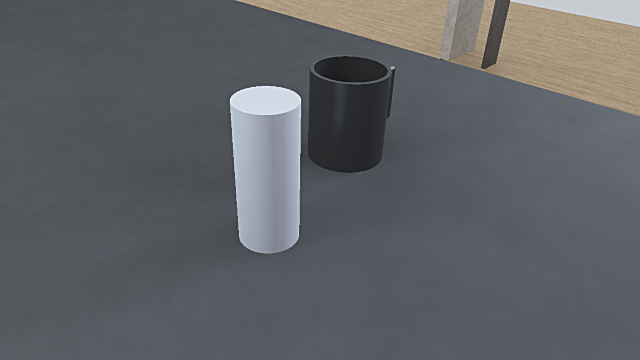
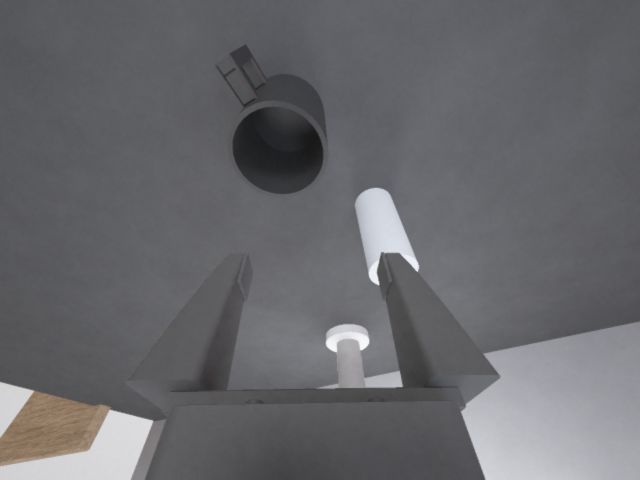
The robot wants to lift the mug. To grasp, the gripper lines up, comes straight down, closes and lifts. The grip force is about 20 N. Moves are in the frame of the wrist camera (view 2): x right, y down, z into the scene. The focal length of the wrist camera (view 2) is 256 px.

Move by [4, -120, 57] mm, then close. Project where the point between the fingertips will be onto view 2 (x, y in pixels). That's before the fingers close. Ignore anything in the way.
[321, 87]

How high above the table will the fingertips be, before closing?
56 mm

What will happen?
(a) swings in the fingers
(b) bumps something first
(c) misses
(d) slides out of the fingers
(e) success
b

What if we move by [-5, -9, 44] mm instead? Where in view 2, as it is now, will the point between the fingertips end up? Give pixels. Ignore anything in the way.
[308, 242]

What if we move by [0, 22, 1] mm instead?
[315, 306]

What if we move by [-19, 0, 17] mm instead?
[280, 259]

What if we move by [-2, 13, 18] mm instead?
[311, 282]
